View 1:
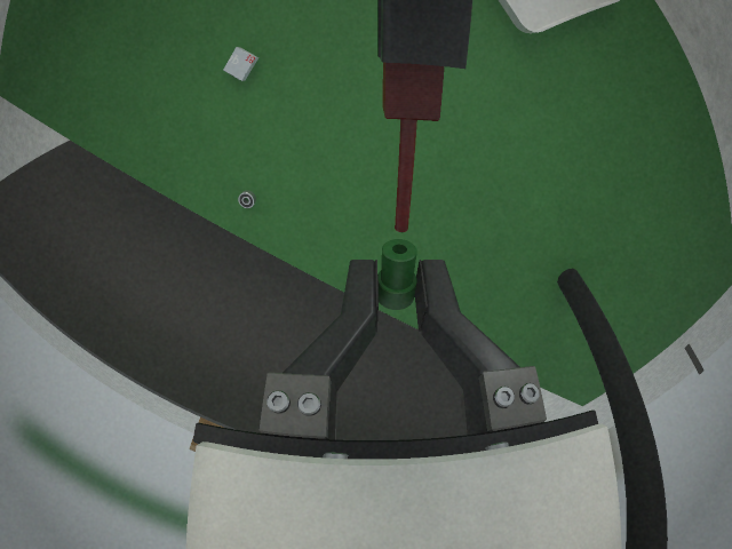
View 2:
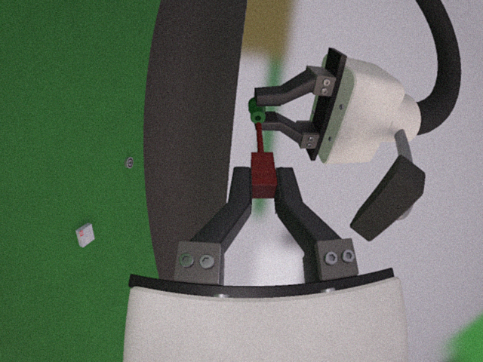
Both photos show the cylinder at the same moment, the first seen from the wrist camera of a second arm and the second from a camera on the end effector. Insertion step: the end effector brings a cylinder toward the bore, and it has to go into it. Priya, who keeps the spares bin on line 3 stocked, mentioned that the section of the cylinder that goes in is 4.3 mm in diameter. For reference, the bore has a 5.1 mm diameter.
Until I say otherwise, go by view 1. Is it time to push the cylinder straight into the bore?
Yes. It's lined up and straight, so slide it straight in.
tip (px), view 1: (401, 228)
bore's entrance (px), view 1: (399, 249)
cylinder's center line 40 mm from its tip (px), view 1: (409, 103)
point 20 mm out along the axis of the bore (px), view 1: (403, 197)
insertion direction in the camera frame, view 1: [0.01, 0.71, 0.70]
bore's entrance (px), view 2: (257, 118)
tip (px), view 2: (258, 124)
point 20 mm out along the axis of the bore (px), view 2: (259, 133)
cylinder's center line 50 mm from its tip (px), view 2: (262, 174)
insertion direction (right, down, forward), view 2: [0.01, -0.79, 0.62]
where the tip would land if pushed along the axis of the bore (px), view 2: (257, 118)
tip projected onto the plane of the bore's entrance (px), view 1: (399, 249)

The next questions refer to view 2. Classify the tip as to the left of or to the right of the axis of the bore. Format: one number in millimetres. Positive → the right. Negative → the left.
0.0
